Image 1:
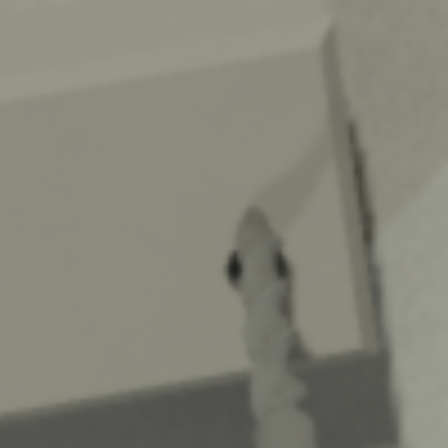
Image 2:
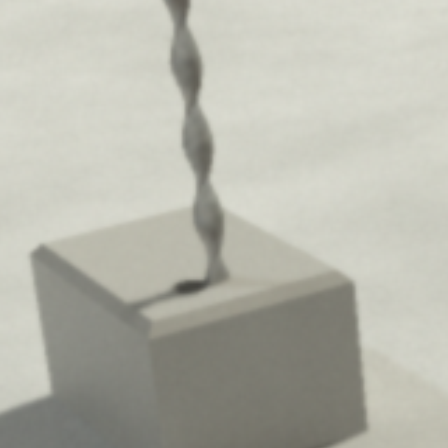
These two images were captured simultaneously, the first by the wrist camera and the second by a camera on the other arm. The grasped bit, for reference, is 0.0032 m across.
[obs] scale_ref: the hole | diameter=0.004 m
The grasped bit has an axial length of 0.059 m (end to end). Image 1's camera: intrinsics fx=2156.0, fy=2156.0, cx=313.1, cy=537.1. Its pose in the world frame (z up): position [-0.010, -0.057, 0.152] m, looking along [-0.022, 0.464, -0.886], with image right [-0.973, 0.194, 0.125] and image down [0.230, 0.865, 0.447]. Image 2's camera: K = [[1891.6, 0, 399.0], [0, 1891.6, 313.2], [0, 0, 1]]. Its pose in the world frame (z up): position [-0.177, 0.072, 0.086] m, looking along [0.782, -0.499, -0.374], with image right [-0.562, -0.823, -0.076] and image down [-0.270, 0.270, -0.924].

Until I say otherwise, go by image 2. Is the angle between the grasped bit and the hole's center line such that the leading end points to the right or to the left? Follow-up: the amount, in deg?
1° right
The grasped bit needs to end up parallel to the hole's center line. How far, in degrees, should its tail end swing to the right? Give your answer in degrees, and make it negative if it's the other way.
1
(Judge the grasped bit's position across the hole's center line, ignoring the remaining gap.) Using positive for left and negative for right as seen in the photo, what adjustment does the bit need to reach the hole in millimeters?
+2.8 mm
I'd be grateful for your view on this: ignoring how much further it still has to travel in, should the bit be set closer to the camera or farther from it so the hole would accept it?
closer
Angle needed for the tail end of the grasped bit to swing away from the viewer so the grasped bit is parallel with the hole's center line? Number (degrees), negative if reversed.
-3
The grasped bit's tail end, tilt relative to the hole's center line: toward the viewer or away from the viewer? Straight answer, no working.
Away
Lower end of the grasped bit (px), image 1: (258, 227)
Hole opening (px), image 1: (256, 269)
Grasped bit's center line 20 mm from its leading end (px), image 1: (273, 343)
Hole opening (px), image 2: (189, 286)
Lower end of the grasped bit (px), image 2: (217, 279)
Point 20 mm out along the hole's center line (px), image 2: (165, 96)
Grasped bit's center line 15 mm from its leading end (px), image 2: (196, 136)
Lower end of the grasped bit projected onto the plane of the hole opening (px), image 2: (217, 281)
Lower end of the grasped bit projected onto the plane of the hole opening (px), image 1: (258, 226)
